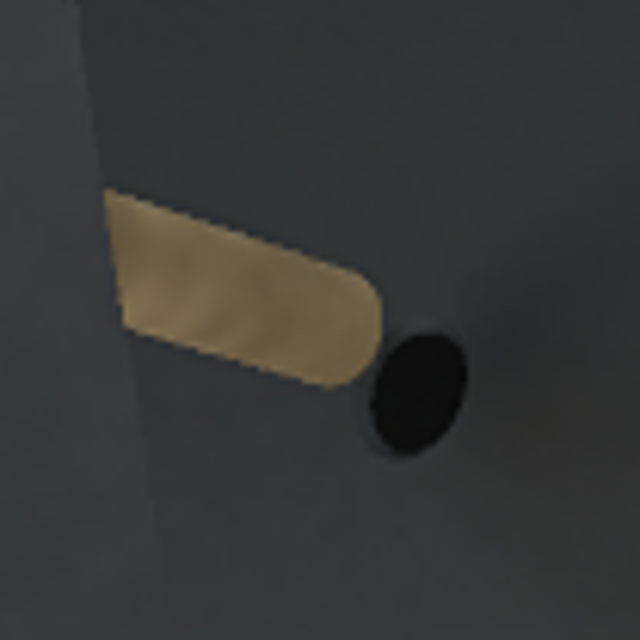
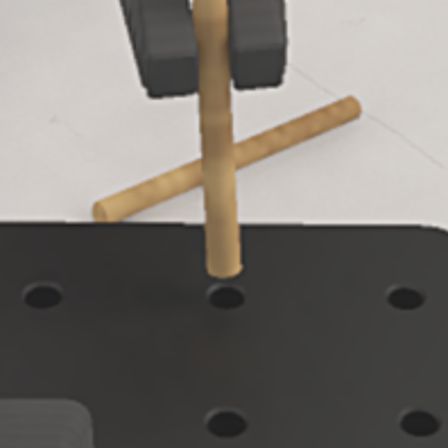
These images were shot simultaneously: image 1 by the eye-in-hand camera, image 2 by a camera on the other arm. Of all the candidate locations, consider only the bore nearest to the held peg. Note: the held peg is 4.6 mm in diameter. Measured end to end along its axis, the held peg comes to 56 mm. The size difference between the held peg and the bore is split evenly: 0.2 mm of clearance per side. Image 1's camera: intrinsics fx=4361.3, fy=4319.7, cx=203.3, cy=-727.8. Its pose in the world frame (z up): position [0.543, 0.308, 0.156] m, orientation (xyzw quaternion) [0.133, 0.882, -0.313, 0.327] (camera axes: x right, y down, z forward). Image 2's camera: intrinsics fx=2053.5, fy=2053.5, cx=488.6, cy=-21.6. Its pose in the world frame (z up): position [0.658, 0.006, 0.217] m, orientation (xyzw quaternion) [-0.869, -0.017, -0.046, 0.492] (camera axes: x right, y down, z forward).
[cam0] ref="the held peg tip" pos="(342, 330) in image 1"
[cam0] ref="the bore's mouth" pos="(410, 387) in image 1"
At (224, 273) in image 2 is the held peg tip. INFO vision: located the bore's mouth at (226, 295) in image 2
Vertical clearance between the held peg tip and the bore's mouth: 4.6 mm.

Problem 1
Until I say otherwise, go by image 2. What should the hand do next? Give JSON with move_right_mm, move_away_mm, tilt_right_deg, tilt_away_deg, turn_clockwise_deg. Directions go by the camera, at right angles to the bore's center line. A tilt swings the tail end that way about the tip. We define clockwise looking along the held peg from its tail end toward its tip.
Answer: {"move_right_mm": 0.4, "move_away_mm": 0.7, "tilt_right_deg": 5, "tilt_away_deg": -11, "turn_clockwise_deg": 0}
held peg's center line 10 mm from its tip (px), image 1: (199, 285)
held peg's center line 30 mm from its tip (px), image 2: (213, 74)
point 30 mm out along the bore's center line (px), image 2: (233, 121)
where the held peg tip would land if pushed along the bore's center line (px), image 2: (223, 298)
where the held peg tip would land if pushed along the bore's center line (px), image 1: (417, 367)
